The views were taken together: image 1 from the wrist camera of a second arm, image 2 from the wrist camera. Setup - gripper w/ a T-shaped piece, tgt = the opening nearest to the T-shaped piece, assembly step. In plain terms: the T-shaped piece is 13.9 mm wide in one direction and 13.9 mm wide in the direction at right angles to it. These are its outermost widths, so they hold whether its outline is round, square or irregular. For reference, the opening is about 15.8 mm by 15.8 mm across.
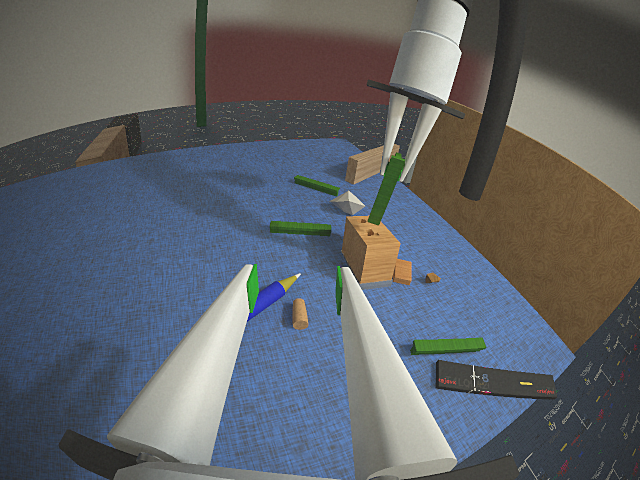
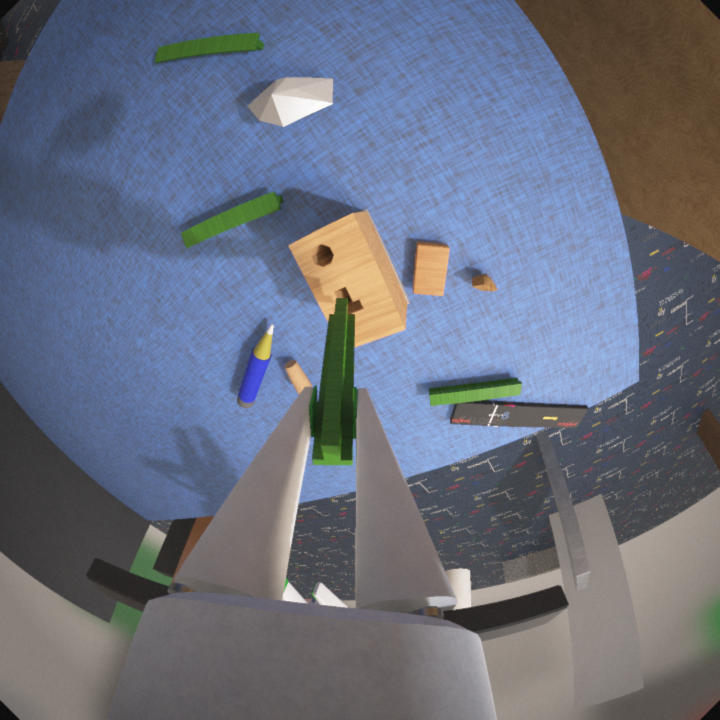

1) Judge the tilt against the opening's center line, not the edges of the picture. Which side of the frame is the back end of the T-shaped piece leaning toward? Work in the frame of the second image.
Right

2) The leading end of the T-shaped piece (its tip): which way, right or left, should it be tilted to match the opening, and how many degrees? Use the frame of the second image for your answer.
Right, 9°

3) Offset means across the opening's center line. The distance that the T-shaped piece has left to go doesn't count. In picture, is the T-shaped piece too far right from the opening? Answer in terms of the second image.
Yes

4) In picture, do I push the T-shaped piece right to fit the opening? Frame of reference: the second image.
No

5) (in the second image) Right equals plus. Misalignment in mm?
2 mm

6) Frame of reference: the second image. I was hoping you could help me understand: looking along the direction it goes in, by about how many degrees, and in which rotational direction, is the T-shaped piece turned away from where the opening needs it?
26° clockwise

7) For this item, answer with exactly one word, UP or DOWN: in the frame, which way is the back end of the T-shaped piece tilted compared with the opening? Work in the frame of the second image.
DOWN

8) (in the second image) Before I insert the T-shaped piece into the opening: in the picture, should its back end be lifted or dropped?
Lifted
